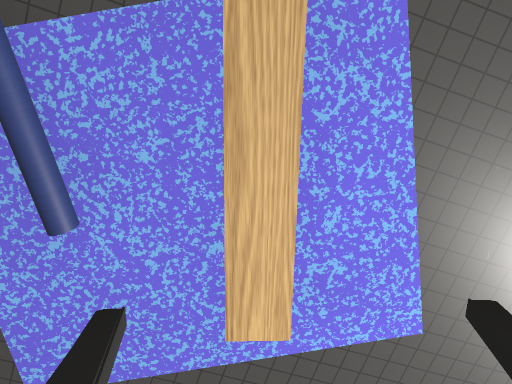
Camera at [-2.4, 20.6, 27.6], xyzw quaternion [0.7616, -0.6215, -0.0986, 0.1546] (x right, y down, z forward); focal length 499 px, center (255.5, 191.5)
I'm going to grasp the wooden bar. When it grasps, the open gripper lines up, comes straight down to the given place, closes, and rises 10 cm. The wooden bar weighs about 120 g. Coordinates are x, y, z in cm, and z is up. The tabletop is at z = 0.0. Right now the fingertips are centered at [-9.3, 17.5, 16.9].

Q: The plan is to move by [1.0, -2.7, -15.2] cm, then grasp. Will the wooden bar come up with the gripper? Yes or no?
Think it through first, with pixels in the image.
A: Open fingertips: [235, 139] and [396, 138]
Their height above the table: 1.7 cm
Way in: a finger hits the wooden bar at [235, 149].
Answer: No
